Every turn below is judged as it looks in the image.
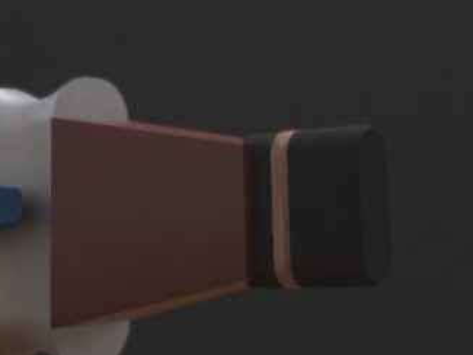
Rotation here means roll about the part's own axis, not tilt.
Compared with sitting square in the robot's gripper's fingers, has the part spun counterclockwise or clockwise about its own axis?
Counterclockwise

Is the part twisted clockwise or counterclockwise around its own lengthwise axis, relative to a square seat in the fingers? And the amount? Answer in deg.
Counterclockwise, 5°
